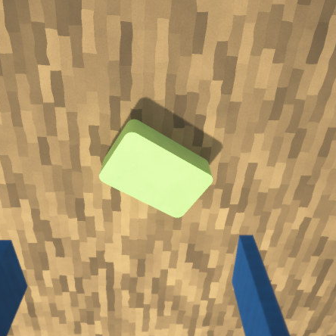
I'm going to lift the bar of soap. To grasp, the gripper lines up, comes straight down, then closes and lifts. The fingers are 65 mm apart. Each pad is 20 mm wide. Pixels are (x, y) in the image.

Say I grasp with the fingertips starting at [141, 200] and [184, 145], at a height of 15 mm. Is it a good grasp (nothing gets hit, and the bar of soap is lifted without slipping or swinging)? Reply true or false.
true
